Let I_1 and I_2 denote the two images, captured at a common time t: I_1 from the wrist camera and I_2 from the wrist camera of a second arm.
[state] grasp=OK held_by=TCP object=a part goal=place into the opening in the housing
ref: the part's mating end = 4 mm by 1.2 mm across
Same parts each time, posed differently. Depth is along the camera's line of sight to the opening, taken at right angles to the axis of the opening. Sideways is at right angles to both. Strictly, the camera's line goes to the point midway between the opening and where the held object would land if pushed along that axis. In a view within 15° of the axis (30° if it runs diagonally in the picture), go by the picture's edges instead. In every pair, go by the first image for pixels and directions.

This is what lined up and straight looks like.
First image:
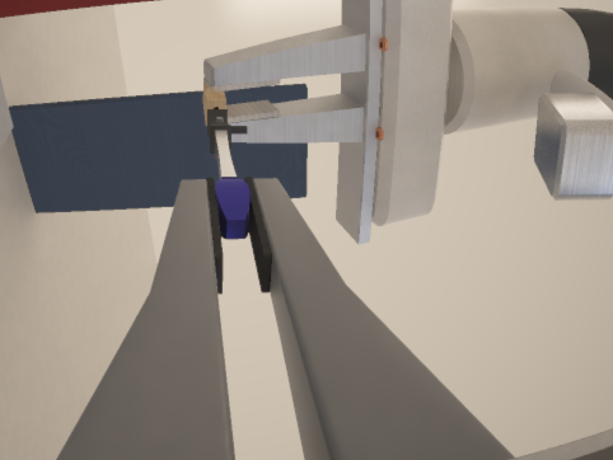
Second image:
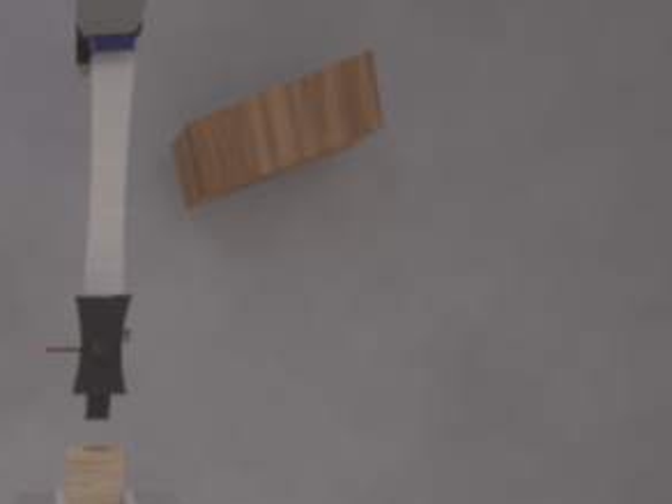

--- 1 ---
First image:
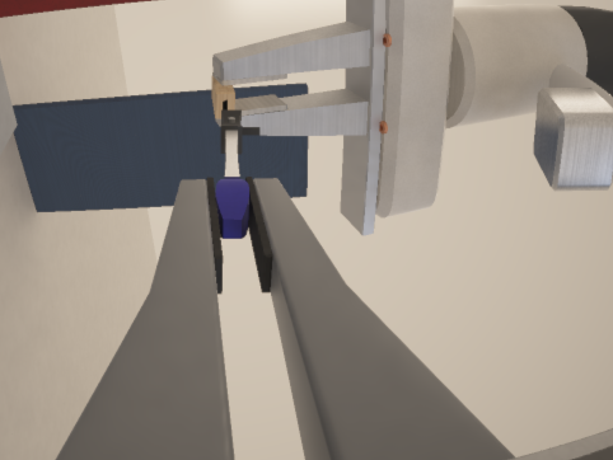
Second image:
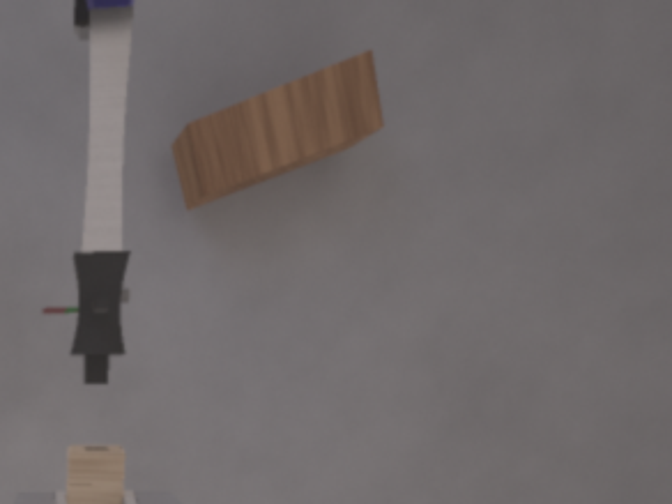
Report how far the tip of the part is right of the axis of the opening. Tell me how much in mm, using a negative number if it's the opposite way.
1
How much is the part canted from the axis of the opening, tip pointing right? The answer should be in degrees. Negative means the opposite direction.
4
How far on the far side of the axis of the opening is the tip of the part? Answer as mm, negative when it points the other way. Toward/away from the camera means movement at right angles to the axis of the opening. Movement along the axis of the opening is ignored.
1
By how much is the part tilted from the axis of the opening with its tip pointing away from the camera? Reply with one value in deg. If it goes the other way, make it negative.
1
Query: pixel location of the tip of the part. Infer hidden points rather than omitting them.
(231, 118)
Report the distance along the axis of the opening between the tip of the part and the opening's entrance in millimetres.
11 mm

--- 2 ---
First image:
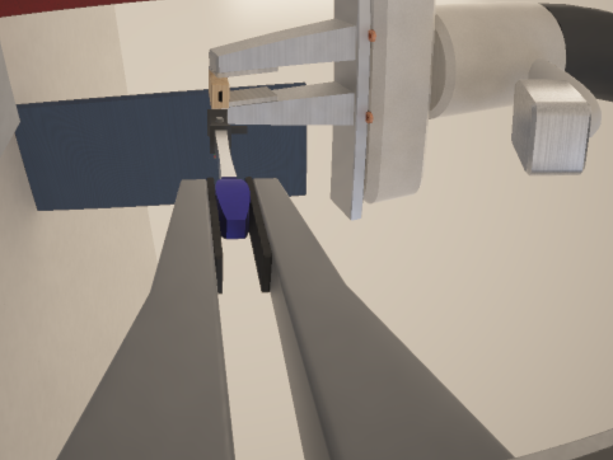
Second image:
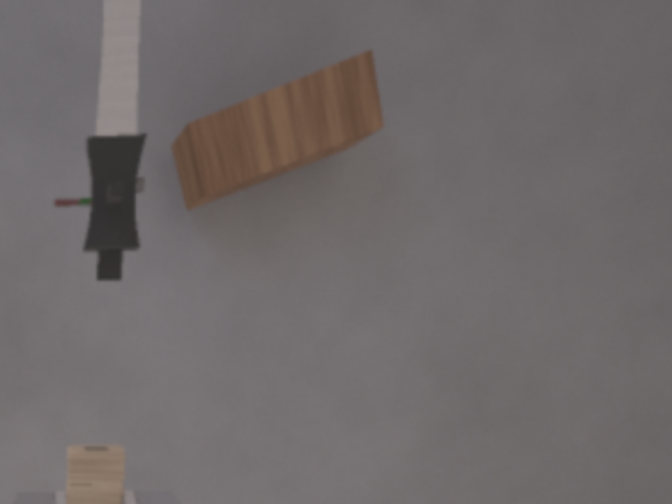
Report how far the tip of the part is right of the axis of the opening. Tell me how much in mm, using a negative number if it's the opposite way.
-3
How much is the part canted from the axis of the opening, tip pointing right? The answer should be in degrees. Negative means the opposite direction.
0
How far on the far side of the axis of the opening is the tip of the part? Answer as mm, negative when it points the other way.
-2
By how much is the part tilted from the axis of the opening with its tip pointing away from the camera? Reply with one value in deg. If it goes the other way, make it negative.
0
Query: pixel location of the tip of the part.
(216, 117)
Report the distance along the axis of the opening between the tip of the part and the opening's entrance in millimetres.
26 mm

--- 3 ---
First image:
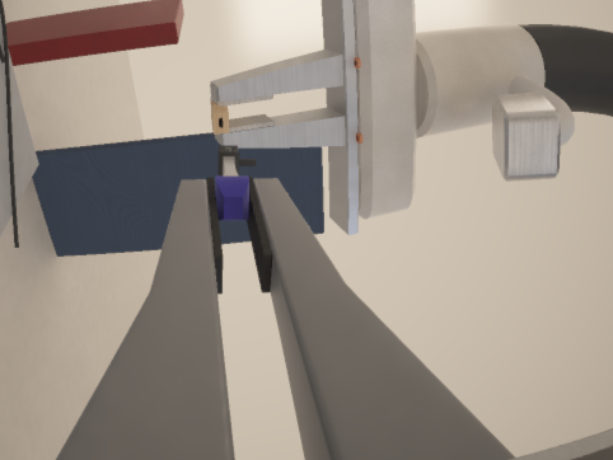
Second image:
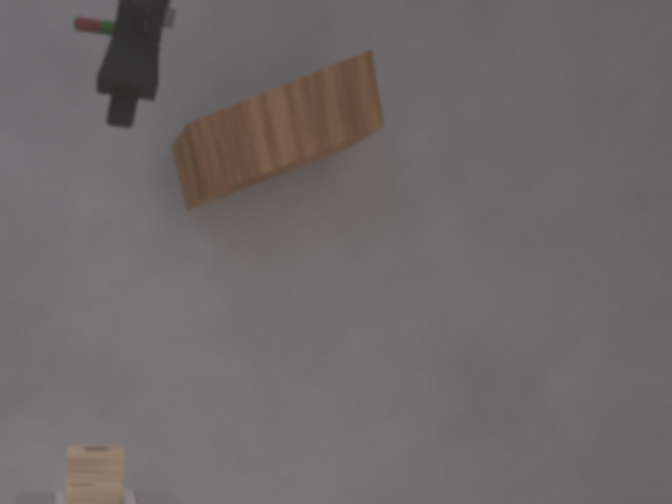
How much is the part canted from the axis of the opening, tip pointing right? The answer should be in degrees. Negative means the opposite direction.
1
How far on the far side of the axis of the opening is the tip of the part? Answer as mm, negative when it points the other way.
-1
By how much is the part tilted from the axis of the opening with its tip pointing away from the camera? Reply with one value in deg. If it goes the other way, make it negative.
10
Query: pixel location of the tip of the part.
(227, 156)
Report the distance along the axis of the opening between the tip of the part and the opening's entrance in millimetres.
47 mm

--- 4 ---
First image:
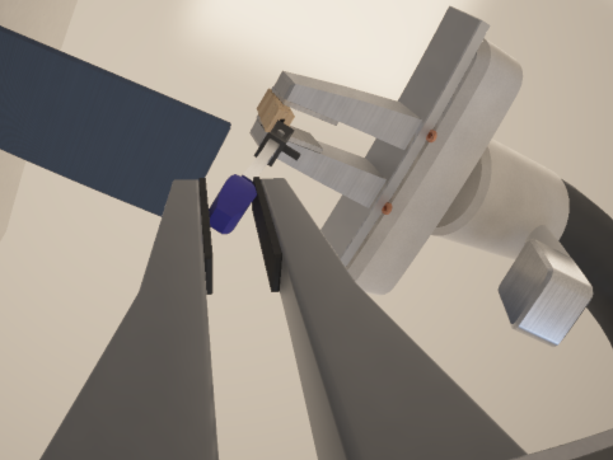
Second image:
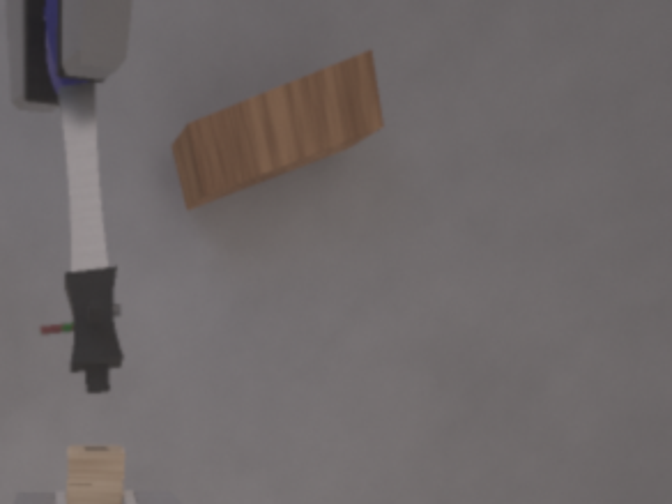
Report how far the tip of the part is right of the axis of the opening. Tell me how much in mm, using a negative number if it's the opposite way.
-1
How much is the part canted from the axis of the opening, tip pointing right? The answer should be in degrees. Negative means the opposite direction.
16
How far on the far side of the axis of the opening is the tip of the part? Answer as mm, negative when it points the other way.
-1
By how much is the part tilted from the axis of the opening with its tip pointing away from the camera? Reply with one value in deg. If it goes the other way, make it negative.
13
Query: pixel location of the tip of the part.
(282, 132)
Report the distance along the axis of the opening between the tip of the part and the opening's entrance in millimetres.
9 mm

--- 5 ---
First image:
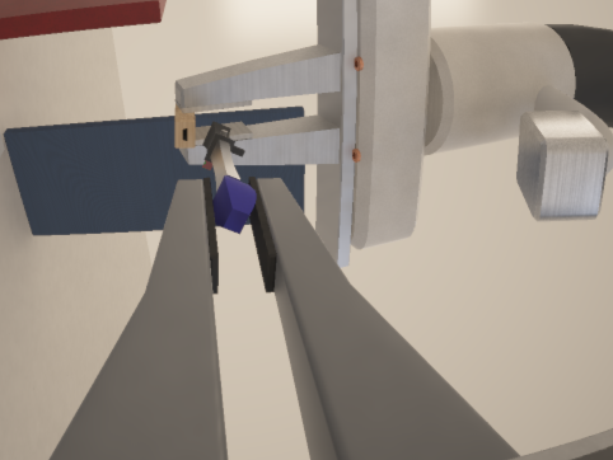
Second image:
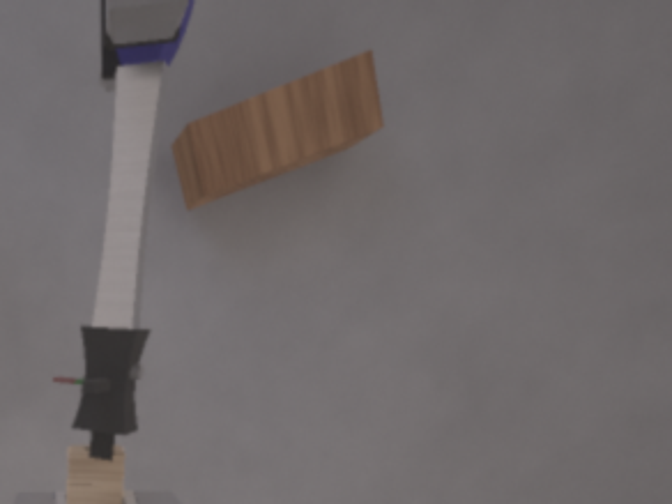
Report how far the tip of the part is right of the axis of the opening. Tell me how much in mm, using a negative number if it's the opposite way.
10
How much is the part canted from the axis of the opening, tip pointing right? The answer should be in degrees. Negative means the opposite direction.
0
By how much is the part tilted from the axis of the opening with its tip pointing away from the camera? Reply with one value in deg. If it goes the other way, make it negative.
3
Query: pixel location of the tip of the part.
(215, 133)
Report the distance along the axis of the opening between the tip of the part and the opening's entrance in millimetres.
0 mm
